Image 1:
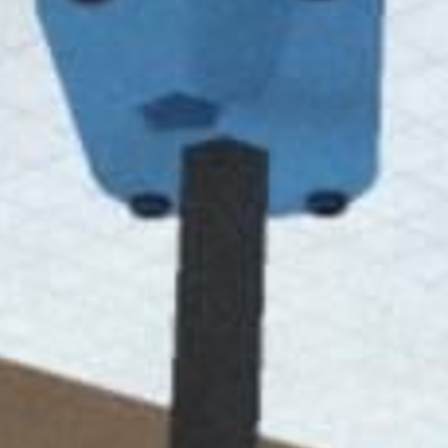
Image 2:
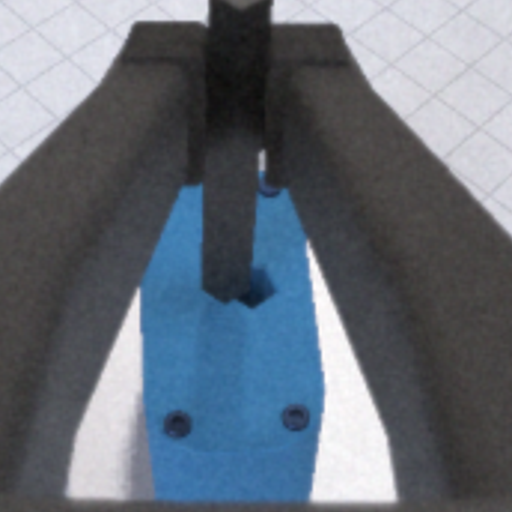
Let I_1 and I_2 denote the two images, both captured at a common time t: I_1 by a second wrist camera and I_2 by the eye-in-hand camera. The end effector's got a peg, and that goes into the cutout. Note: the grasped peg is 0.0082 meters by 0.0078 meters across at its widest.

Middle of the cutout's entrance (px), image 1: (181, 116)
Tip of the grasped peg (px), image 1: (225, 153)
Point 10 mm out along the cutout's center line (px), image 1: (180, 215)
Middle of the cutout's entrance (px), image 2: (250, 285)
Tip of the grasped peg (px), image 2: (225, 284)
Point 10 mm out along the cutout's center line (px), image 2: (251, 251)
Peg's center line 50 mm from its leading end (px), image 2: (236, 78)
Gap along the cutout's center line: 5.2 mm
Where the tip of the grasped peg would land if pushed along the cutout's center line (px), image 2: (225, 300)
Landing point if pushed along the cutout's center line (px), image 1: (226, 101)
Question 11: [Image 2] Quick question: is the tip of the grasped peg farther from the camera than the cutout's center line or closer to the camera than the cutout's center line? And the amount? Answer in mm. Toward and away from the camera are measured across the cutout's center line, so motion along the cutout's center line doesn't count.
Closer, 3.3 mm
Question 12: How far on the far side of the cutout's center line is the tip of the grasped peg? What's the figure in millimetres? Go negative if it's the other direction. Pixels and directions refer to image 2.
-3.3
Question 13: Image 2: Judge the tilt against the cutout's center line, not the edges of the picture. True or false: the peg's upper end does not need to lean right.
true
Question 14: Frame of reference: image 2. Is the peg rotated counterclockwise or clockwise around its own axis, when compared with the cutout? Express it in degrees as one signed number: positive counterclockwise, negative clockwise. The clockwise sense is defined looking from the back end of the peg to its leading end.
-5
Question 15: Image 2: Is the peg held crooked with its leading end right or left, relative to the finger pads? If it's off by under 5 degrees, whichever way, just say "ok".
ok
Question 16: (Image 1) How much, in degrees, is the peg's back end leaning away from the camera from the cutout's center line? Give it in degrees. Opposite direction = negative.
0
